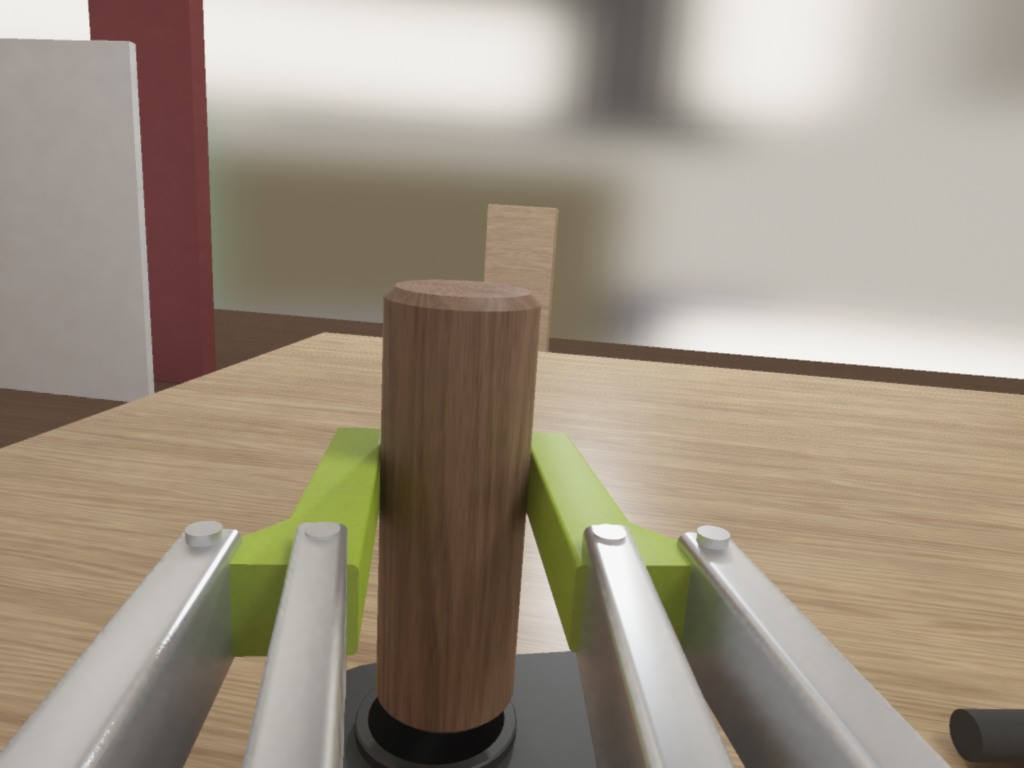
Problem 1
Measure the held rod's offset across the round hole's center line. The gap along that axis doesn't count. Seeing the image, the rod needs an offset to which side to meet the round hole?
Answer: The left
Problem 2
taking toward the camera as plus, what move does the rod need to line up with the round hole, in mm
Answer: -0.7 mm
